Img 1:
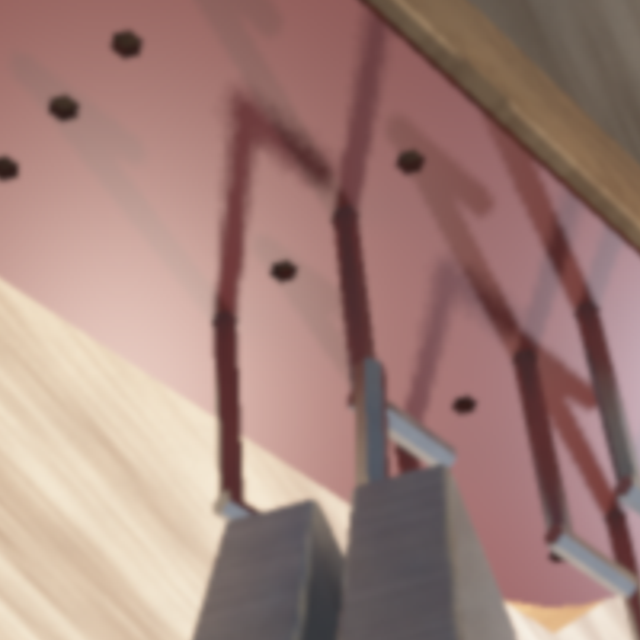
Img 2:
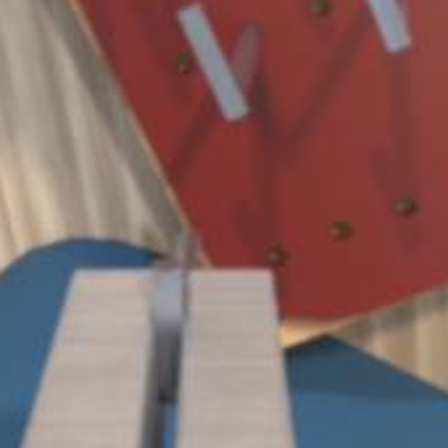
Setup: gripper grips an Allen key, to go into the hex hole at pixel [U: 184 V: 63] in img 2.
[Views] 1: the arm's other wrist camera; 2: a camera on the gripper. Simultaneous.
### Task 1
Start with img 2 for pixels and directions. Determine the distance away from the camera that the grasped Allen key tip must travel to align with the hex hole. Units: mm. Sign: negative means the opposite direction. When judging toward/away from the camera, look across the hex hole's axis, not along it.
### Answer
-7
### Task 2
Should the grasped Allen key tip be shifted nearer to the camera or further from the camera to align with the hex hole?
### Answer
nearer
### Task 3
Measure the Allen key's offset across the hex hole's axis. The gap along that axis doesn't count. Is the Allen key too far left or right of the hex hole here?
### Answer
right
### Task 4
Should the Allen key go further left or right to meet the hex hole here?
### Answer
left
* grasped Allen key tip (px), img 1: [369, 368]
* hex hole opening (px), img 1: [410, 162]
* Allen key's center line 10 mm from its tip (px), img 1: [372, 441]
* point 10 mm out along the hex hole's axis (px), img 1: [418, 213]
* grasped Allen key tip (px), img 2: [188, 240]
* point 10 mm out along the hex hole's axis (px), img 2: [176, 83]
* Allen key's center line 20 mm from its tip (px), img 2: [180, 311]
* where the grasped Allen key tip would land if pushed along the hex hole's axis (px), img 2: [220, 127]
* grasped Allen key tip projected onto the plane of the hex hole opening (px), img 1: [339, 111]
